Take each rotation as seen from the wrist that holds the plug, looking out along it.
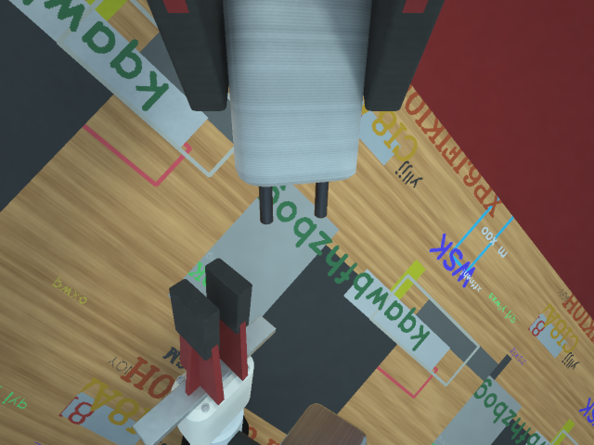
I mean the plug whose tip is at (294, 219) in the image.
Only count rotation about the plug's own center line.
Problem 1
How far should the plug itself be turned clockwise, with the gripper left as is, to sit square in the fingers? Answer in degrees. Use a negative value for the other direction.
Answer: 16
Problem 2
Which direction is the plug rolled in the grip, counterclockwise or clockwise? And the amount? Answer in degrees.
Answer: 16° counterclockwise
